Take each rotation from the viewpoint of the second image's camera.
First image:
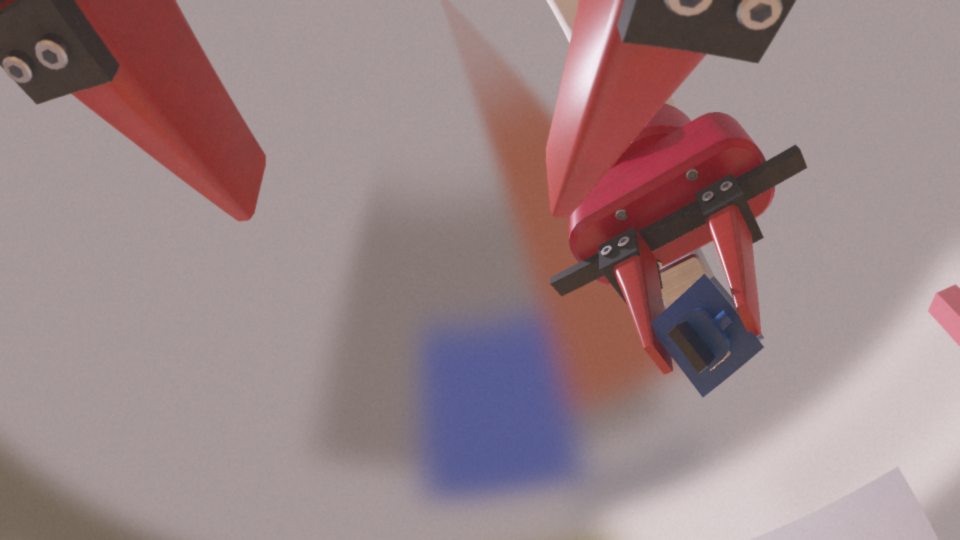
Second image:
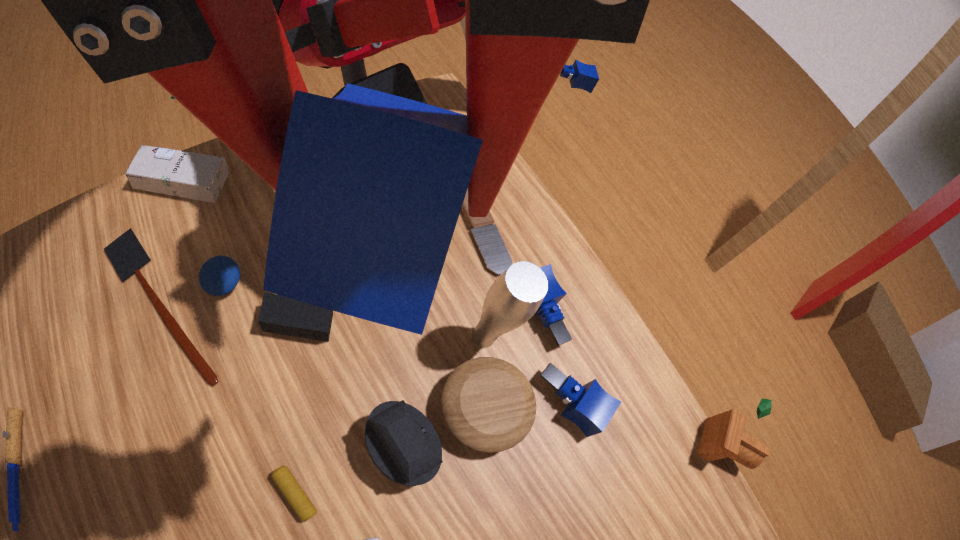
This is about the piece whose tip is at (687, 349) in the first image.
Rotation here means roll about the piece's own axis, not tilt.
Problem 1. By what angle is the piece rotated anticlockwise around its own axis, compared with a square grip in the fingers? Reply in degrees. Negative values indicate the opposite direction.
-17

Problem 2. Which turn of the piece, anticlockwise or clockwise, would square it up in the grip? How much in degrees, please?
Anticlockwise, 17°
